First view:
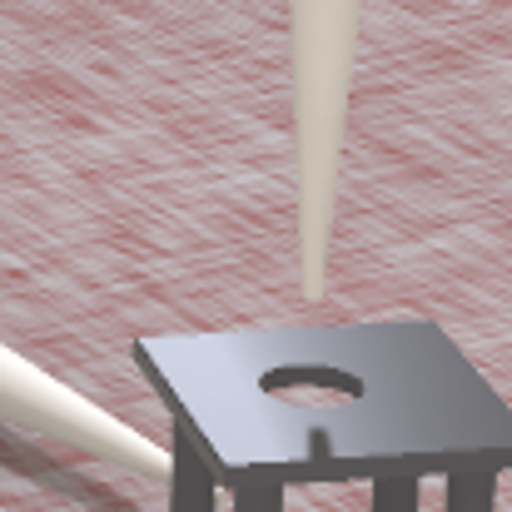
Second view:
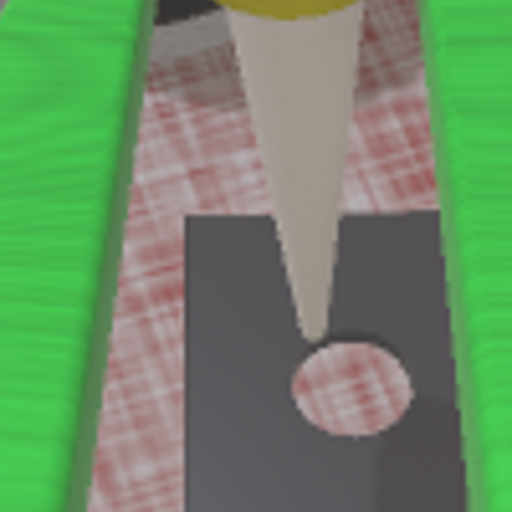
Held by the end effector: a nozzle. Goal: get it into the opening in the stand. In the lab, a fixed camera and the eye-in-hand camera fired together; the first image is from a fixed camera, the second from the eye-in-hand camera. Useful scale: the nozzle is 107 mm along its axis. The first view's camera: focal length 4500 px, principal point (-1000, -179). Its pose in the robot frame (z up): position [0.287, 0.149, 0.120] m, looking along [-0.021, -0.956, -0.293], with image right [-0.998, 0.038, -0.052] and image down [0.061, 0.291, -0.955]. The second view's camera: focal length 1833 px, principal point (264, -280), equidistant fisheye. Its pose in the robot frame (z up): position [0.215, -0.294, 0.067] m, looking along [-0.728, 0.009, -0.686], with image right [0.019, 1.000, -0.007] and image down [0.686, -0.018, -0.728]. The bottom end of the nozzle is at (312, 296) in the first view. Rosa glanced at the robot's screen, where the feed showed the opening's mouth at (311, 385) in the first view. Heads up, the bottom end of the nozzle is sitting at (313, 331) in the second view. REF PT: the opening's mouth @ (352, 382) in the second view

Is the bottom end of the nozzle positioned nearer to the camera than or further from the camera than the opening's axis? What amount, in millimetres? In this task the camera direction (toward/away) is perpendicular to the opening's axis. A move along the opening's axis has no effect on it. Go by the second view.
0.6 mm further
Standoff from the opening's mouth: 8.7 mm
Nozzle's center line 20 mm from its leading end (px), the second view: (306, 209)
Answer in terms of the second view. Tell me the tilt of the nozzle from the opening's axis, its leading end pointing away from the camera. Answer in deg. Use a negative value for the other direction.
-1
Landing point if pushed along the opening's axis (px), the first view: (309, 371)
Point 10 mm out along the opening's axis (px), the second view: (356, 332)
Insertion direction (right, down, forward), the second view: [0.01, 0.73, 0.69]
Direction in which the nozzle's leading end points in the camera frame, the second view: [0.05, 0.74, 0.67]
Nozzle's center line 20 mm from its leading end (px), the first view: (319, 118)
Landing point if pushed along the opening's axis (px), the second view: (312, 374)
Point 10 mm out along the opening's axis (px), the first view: (314, 298)
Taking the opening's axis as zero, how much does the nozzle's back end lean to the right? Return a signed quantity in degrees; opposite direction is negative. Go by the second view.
-2
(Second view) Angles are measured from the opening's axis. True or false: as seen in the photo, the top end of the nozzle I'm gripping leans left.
True
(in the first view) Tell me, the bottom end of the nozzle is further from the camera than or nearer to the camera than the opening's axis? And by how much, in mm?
3.7 mm further
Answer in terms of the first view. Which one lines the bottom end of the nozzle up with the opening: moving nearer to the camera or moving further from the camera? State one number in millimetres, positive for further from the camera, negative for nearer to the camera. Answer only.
-3.7
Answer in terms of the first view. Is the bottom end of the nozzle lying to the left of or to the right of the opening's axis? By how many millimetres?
0.3 mm left
